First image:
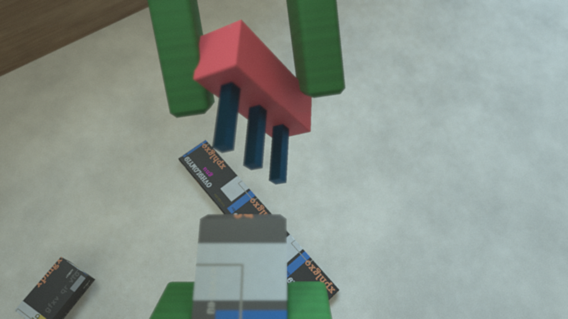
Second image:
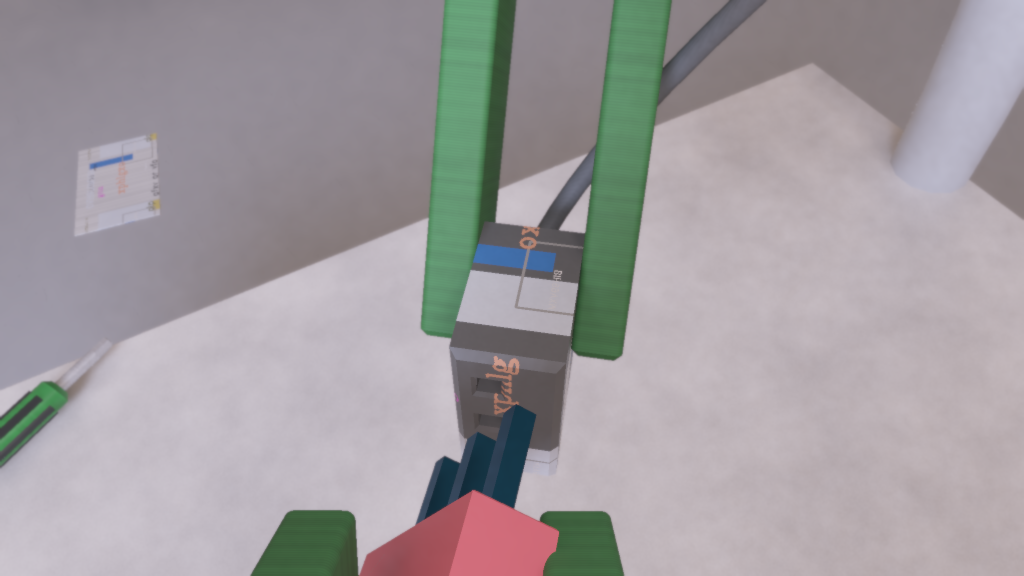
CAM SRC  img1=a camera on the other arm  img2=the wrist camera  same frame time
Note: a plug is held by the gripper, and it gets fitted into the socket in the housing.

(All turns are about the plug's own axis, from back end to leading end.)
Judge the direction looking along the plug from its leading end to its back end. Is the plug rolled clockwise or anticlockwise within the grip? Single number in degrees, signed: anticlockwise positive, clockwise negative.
+31.0
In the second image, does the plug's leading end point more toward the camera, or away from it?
Away
